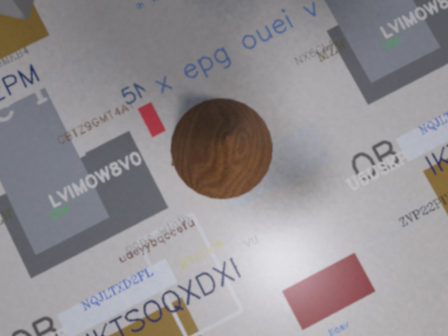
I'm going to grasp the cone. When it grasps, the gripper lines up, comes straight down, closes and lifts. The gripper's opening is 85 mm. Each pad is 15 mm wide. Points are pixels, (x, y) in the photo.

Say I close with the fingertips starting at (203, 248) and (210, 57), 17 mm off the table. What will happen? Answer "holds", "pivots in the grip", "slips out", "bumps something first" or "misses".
slips out
